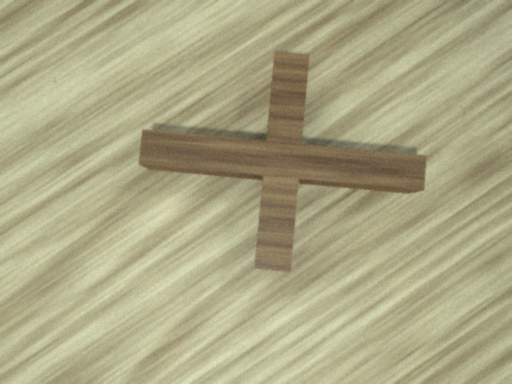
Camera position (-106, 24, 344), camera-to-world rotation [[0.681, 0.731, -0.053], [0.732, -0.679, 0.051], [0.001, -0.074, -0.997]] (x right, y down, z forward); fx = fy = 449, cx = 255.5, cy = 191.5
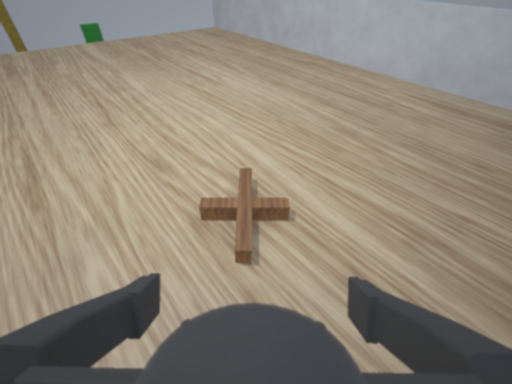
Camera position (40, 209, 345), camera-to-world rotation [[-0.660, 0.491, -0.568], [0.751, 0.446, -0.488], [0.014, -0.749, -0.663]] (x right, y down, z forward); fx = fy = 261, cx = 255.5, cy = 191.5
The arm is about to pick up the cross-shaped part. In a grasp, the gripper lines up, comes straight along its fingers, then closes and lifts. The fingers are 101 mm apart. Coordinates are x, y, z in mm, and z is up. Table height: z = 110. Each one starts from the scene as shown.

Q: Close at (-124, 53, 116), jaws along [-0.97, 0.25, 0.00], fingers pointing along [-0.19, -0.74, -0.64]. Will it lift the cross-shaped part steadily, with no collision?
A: No.

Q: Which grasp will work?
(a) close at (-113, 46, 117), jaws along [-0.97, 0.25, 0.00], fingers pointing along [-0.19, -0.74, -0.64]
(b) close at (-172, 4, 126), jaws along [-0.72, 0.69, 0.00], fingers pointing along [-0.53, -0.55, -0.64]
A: (b)

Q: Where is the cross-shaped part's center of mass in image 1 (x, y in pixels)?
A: (281, 162)

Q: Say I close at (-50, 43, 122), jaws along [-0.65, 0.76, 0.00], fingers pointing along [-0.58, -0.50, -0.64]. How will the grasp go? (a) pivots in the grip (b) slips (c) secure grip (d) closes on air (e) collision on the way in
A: e

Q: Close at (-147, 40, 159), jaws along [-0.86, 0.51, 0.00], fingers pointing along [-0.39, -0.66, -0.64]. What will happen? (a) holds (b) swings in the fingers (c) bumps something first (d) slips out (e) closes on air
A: e

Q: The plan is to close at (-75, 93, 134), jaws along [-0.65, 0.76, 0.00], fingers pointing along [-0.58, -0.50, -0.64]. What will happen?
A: It's held firmly, and lifts cleanly.
